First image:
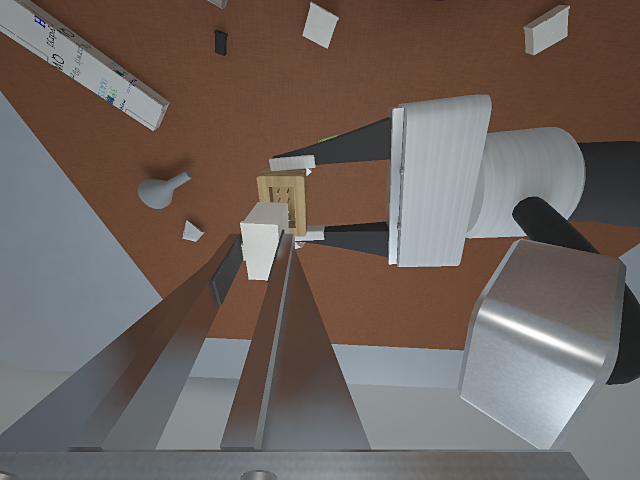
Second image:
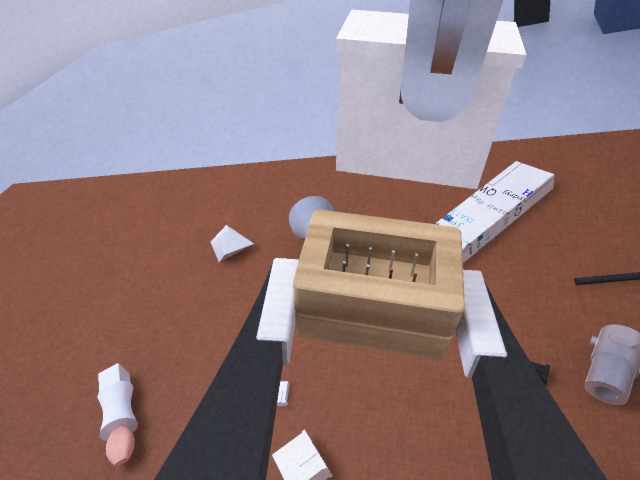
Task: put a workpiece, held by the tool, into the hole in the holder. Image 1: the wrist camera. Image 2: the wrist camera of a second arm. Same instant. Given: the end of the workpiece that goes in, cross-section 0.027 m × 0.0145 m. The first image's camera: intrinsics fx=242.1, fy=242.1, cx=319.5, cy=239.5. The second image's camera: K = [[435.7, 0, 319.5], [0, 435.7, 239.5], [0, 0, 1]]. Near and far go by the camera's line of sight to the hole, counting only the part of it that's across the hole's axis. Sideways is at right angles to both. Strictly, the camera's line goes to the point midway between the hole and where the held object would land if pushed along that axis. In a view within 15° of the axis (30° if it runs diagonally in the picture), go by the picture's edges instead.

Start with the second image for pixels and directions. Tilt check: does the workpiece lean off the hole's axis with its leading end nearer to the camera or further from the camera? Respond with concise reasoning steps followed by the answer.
If it were straight, the workpiece would be seen about 54° from end-on
It's seen about 57° from end-on
Its tail end leans 57 - 54 = 3° further from the camera, so its leading end points nearer to the camera
So: nearer
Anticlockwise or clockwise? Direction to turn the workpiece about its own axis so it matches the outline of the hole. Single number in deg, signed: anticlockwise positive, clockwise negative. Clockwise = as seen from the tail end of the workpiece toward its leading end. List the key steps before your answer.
Across its leading end, its midline runs from (342, 152) to (475, 168)
Matched to the hole, that would run from (341, 152) to (475, 167)
So it's rolled about 2° clockwise
So: 2
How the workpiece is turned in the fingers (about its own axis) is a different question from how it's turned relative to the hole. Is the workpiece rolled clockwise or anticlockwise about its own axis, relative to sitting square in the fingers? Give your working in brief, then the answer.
Across its leading end, its midline runs from (342, 152) to (475, 168)
Square in the fingers, that would run from (341, 152) to (475, 167)
So it's rolled about 2° clockwise
So: clockwise
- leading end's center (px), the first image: (274, 226)
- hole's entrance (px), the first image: (282, 208)
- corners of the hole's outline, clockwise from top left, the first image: (268, 187), (293, 187), (295, 227), (273, 227)
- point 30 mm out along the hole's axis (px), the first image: (275, 231)
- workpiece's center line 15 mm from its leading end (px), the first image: (267, 241)
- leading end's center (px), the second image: (407, 160)
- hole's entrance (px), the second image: (381, 254)
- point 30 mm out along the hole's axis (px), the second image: (396, 157)
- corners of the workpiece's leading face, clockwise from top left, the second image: (347, 134), (473, 149), (476, 190), (335, 171)
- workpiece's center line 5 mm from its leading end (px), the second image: (411, 138)
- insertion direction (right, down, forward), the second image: [0.00, 0.69, 0.73]
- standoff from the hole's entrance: 29.6 mm
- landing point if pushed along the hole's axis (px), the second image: (390, 255)
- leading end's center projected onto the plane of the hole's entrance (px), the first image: (282, 205)
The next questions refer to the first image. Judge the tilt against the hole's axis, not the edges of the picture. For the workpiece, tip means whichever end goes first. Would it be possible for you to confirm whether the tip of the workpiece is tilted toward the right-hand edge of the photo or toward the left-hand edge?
It is tilted toward the right-hand edge.
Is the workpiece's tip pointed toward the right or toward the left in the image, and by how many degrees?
Toward the right, 3°
